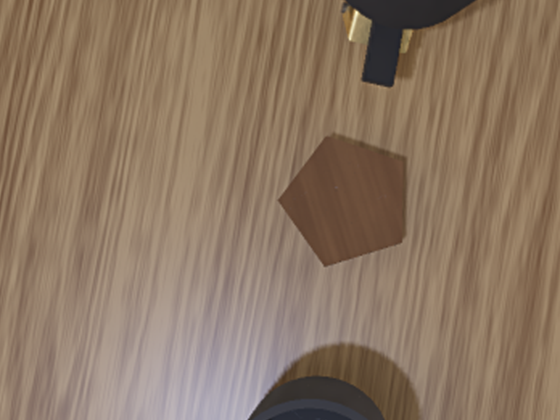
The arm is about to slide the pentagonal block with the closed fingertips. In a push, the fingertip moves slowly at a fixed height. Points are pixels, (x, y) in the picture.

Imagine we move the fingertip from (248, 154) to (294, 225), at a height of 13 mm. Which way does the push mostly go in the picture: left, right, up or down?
down

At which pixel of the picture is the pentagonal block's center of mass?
(346, 202)

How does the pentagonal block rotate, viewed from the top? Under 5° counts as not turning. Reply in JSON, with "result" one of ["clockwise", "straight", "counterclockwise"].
{"result": "counterclockwise"}
